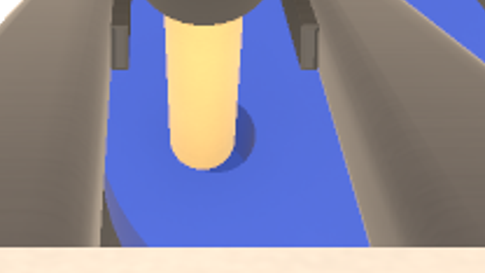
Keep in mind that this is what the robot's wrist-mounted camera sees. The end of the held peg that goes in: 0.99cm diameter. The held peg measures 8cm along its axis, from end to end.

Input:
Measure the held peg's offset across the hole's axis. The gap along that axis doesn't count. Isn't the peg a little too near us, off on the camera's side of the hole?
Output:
Yes

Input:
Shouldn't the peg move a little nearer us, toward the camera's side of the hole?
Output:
No

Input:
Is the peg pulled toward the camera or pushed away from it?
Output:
pulled

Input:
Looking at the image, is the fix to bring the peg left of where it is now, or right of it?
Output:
The fix is to bring it right.
